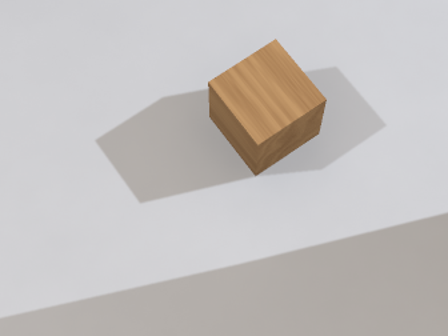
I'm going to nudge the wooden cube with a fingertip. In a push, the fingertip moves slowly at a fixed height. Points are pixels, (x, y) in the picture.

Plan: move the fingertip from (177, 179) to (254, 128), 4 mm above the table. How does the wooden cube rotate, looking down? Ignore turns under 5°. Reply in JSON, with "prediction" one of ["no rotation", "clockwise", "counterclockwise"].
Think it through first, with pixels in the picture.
In the picture, it goes mostly right.
The center of mass is at (265, 108). Projected to the push's height, it's at (264, 122).
The push's line passes through the center of mass.
Pushing right, through the center of mass, slides it with almost no turn.
Answer: {"prediction": "no rotation"}
